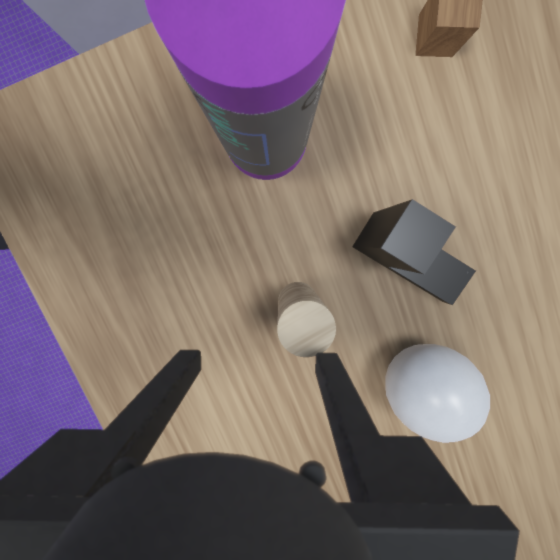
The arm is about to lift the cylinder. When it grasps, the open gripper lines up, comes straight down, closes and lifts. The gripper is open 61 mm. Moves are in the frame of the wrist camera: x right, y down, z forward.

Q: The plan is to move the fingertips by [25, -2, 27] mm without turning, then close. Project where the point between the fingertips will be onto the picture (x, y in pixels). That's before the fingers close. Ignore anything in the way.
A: [300, 345]

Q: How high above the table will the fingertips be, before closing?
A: 58 mm

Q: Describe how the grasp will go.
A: It slips out as the fingers close.

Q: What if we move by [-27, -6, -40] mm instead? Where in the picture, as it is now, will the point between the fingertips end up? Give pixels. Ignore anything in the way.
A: [180, 376]

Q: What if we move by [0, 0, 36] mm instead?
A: [262, 346]

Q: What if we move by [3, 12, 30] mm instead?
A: [266, 367]

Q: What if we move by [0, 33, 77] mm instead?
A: [265, 374]
